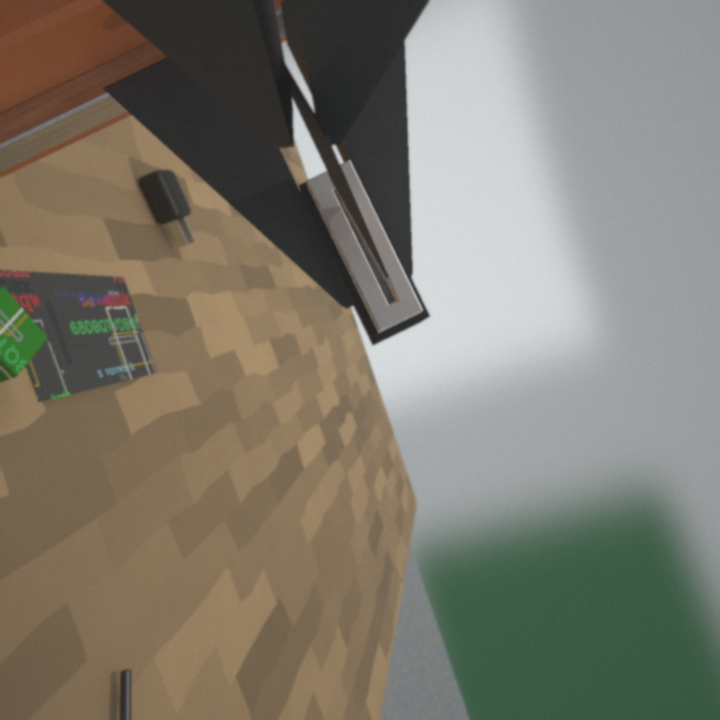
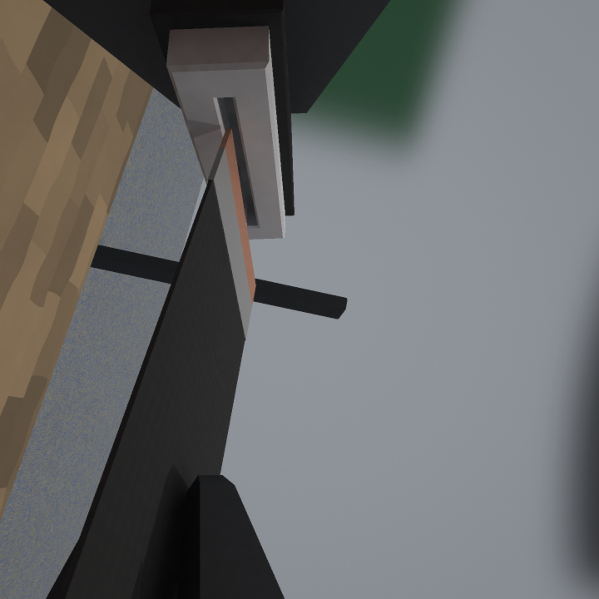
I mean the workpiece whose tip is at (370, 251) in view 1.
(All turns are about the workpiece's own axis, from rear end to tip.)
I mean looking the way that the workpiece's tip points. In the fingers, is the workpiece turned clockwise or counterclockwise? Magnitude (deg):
Counterclockwise, 23 degrees
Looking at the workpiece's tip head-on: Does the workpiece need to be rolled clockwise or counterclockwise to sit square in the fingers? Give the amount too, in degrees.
Counterclockwise, 23 degrees
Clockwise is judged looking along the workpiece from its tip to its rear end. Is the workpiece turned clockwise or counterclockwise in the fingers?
Clockwise
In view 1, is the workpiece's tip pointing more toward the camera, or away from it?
Away
